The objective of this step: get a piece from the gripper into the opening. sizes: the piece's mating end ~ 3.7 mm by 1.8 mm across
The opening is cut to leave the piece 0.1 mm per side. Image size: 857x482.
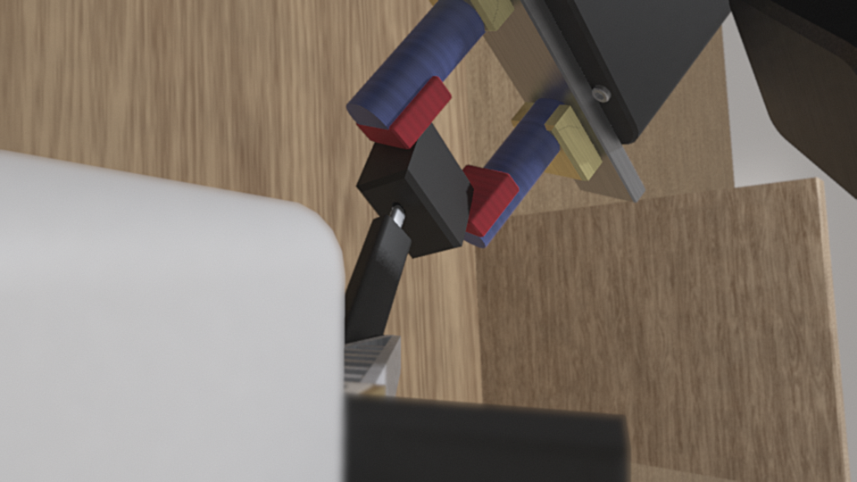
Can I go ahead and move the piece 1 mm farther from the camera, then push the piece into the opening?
No. Turn the piece 4° clockwise, as seen from its rear end. Then make that move, and push it straight in.
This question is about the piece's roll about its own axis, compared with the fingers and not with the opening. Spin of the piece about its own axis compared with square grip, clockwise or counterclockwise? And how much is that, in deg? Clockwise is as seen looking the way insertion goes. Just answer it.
counterclockwise, 23°
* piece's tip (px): (399, 208)
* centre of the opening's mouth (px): (398, 208)
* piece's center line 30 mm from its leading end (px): (363, 316)
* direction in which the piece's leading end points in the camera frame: [0.20, -0.71, 0.67]
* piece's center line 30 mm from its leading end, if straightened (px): (363, 316)
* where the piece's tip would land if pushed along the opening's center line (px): (400, 205)
